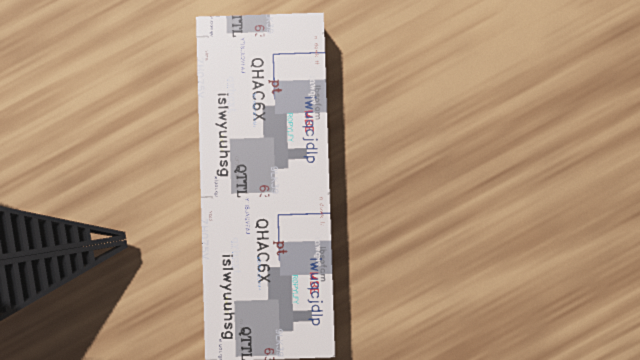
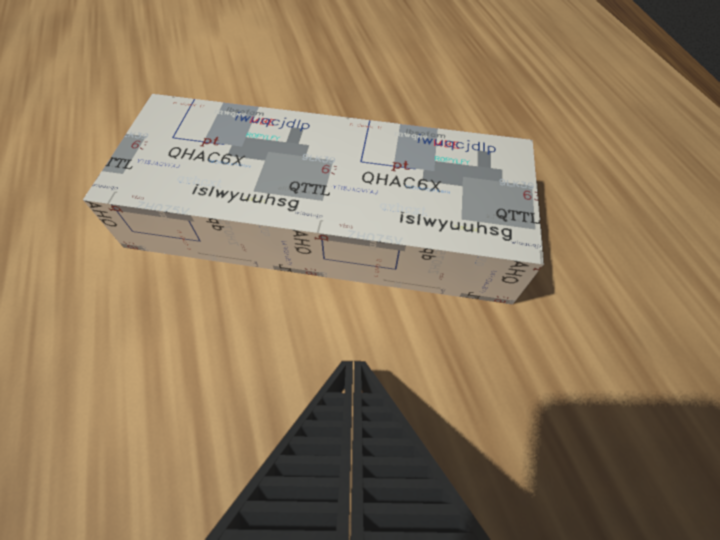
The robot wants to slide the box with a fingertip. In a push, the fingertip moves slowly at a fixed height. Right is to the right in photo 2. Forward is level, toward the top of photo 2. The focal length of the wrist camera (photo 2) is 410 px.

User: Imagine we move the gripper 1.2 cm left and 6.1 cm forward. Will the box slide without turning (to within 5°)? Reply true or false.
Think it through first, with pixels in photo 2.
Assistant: The push goes from (353, 371) to (322, 210).
In photo 2, it goes mostly up.
The center of mass is at (324, 194).
The push's line passes through the center of mass.
Pushing up, through the center of mass, slides it with almost no turn.
Answer: true

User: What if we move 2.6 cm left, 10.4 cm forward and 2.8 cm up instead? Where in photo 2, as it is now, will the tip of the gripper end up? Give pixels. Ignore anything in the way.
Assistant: (284, 70)

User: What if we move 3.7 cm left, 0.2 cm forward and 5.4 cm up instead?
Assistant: (156, 276)

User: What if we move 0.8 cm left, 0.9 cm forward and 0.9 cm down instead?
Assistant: (329, 352)

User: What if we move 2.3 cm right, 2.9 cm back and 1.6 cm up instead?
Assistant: (452, 473)
